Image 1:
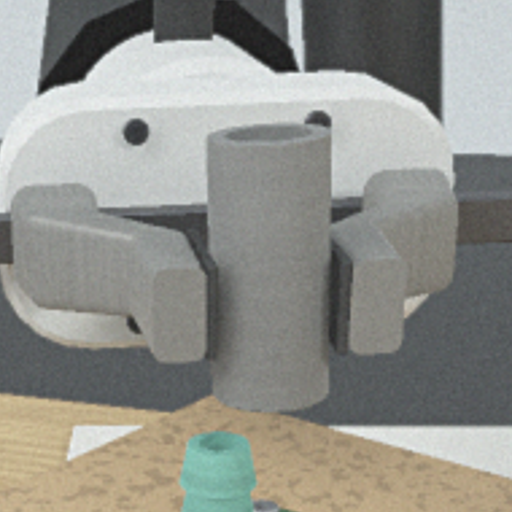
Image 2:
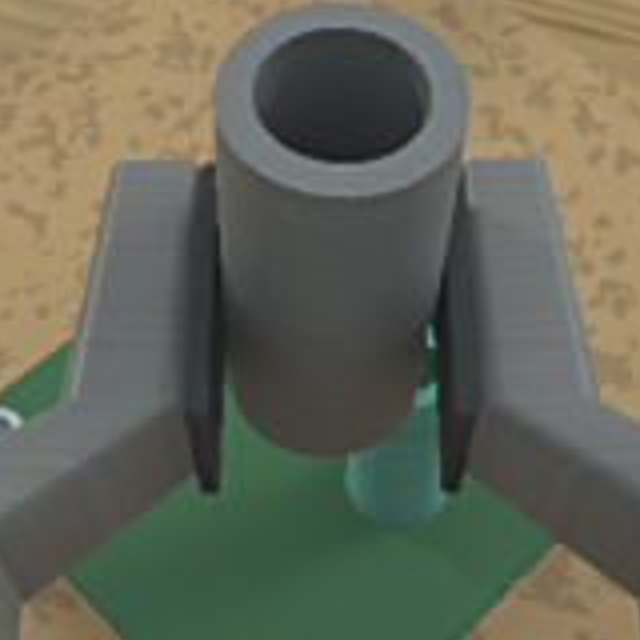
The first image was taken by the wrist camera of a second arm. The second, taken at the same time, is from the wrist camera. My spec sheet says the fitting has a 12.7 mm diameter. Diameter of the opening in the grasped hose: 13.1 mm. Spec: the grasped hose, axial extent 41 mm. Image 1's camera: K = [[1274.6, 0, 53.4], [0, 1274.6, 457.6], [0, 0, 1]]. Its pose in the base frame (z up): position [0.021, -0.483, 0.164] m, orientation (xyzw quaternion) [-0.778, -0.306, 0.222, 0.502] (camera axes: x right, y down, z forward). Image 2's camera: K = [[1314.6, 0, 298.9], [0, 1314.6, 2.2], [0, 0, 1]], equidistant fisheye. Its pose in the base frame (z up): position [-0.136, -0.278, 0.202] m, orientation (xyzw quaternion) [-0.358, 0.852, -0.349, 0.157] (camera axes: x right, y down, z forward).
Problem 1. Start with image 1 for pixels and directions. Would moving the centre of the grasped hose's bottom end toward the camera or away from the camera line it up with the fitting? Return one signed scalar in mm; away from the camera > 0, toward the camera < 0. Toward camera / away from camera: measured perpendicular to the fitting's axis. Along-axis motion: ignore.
-6
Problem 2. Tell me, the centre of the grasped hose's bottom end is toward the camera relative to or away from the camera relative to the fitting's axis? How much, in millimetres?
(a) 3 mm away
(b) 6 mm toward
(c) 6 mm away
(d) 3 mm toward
c
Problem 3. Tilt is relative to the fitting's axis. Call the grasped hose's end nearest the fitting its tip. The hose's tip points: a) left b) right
b
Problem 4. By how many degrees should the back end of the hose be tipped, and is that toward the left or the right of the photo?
2°, toward the right.
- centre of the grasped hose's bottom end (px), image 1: (270, 392)
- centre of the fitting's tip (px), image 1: (218, 443)
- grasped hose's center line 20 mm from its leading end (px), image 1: (269, 272)
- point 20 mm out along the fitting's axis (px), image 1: (220, 324)
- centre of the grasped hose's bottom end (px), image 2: (323, 373)
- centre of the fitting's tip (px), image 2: (411, 364)
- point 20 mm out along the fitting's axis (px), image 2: (422, 257)
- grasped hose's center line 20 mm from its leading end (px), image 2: (331, 259)
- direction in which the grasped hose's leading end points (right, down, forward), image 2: [-0.02, 0.71, 0.71]
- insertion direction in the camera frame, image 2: [0.02, 0.71, 0.71]
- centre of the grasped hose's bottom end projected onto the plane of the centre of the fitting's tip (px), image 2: (324, 404)
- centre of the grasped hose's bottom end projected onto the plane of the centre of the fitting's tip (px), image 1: (269, 430)
